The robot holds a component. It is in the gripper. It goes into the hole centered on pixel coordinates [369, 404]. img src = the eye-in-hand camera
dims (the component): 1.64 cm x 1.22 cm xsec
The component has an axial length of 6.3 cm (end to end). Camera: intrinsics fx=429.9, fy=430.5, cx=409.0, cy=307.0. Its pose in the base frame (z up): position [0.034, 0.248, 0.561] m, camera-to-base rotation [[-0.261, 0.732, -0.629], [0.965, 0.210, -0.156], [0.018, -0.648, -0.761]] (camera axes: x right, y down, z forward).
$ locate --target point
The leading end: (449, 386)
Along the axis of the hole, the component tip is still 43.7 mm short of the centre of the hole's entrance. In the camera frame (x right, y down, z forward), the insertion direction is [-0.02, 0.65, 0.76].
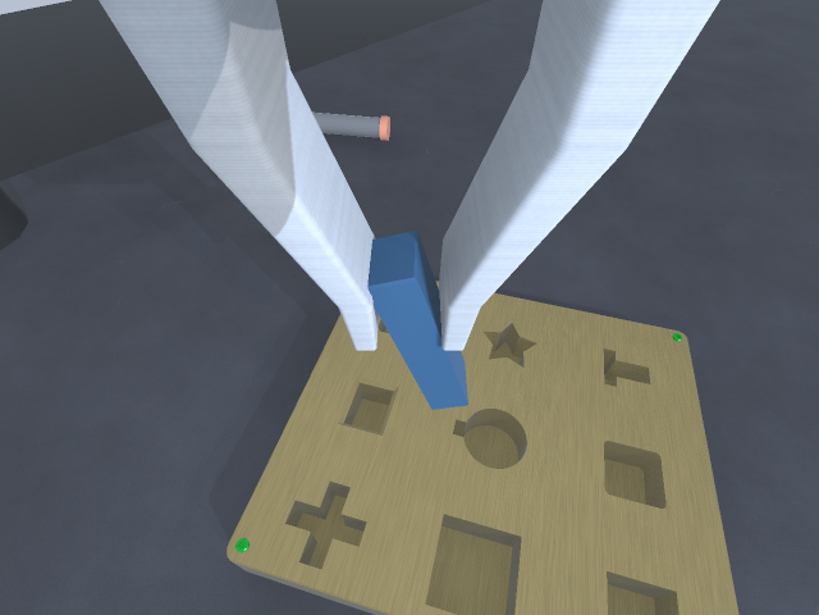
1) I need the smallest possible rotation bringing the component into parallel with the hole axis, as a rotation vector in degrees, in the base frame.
[-16, -6, 0]

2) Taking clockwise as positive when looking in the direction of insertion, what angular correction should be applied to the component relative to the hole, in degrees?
14°

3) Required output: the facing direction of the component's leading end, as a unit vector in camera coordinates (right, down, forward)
[0.28, 0.61, 0.74]

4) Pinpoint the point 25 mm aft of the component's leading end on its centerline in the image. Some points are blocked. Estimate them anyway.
(431, 346)

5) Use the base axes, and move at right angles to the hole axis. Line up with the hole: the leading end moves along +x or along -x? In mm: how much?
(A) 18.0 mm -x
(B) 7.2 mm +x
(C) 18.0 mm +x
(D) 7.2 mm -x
D

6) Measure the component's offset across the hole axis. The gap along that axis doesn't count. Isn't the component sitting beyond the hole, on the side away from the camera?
No

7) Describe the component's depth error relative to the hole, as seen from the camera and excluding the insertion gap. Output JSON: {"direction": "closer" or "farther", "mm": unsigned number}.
{"direction": "closer", "mm": 15.5}

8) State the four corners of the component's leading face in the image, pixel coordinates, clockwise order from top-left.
(433, 369), (463, 364), (466, 404), (434, 408)

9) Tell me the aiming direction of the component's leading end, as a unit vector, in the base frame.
[-0.10, 0.28, -0.95]

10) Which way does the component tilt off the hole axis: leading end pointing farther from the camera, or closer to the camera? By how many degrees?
1 deg farther

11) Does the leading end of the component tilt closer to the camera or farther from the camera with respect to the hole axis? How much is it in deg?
1 deg farther

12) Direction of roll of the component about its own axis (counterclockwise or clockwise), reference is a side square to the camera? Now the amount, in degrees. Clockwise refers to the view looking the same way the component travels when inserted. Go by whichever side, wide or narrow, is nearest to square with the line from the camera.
19 deg clockwise

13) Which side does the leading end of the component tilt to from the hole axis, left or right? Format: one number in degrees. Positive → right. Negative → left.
17

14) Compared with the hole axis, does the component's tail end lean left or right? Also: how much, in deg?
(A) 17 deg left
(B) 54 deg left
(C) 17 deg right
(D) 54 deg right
A

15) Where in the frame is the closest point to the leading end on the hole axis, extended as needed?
(362, 347)

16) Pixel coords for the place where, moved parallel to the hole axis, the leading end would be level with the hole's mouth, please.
(440, 439)

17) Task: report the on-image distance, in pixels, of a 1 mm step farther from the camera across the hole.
2.1

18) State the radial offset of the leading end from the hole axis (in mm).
34.3
